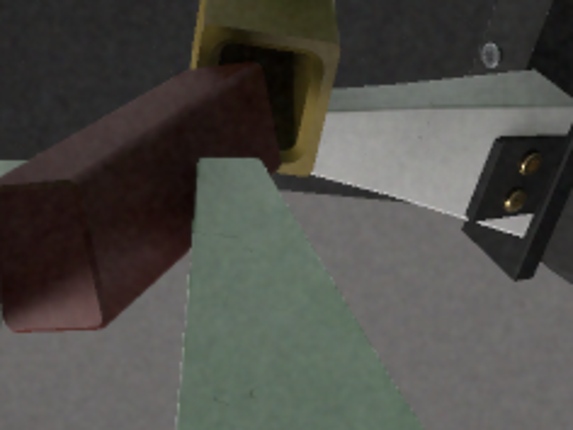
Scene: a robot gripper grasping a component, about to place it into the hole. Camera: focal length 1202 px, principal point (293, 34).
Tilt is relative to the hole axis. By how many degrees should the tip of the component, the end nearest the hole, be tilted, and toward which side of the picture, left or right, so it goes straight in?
21° to the left
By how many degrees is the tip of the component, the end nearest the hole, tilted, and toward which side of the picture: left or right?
21° to the right
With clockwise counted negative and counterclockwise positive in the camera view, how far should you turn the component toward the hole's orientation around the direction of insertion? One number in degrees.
-25°
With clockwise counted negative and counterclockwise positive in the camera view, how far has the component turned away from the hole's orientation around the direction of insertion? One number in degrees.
+25°
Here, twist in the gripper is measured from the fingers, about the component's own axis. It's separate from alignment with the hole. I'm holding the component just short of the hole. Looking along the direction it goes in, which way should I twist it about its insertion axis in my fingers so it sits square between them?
Clockwise
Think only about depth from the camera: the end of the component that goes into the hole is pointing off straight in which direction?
Away from the camera
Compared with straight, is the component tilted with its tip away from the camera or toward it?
It's tilted with its tip away from the camera.
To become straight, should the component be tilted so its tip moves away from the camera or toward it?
It should be tilted so its tip moves toward the camera.
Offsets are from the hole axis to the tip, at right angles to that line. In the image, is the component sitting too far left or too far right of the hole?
Left
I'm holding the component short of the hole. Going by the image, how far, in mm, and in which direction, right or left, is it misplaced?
3.5 mm, left
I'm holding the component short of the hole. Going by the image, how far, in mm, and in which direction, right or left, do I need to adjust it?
3.5 mm, right
